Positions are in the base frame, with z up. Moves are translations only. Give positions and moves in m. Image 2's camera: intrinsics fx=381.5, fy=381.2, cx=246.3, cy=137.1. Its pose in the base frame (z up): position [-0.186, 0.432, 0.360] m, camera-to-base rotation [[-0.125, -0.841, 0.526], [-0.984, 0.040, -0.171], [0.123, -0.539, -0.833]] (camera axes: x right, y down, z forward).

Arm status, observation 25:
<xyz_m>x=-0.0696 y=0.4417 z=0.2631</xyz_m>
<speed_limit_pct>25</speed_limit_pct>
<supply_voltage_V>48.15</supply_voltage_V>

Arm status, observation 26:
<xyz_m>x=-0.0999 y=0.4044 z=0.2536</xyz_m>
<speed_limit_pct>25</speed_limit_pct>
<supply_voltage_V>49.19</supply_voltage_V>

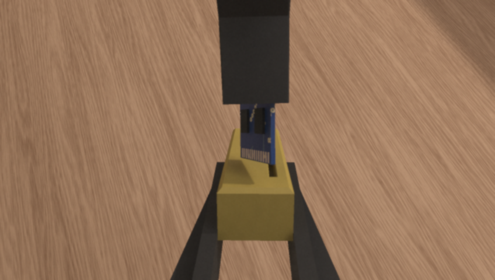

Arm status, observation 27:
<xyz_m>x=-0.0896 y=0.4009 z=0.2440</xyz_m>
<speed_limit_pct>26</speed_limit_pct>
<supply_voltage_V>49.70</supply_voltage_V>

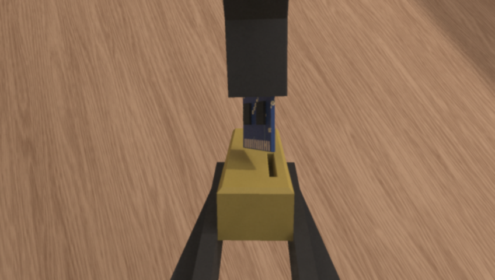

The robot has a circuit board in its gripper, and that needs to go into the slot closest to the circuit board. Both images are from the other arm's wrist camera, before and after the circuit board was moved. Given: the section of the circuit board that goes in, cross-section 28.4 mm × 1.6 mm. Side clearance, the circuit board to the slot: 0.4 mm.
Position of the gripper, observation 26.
x=-0.0999 y=0.4044 z=0.2536
